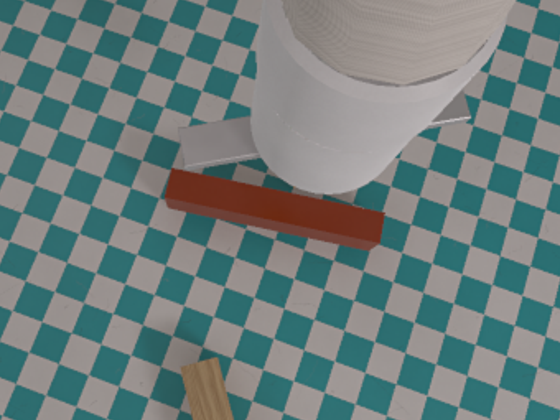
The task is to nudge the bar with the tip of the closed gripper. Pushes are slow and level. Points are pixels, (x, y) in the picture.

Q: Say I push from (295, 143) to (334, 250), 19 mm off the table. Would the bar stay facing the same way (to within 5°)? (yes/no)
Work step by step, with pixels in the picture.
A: In the picture, it goes mostly down.
The center of mass is at (272, 210).
The push's line passes right of the center of mass.
Pushing down, right of the center of mass, turns it clockwise.
Answer: no
